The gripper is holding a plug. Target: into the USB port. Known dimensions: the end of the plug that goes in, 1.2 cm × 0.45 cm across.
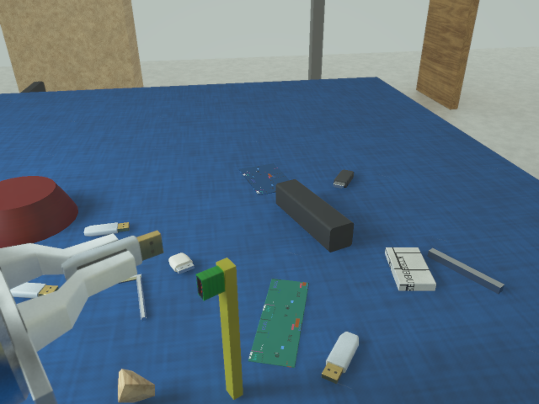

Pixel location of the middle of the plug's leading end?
(160, 241)
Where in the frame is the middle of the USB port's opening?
(199, 287)
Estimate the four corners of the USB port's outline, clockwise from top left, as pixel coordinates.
(197, 276), (201, 281), (202, 298), (198, 293)
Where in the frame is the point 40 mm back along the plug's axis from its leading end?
(80, 269)
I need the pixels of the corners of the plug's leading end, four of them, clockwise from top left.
(157, 229), (161, 233), (164, 253), (160, 249)
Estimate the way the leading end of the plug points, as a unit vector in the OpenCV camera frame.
[0.82, -0.29, 0.50]
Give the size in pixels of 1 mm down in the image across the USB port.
1.8
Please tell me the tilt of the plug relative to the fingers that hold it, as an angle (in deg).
3 deg
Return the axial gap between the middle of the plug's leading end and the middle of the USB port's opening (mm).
18 mm
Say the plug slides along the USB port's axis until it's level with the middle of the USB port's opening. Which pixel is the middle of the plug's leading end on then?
(192, 230)
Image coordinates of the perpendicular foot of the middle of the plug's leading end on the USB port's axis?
(170, 299)
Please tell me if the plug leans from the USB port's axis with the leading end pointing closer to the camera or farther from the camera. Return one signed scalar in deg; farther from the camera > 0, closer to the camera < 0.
0
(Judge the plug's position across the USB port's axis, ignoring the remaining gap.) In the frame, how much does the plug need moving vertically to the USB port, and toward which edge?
31 mm, toward the bottom edge
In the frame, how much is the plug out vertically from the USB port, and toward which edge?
31 mm, toward the top edge
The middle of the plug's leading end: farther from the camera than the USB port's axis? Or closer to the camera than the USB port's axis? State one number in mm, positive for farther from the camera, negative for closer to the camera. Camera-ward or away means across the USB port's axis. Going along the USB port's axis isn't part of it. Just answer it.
-21
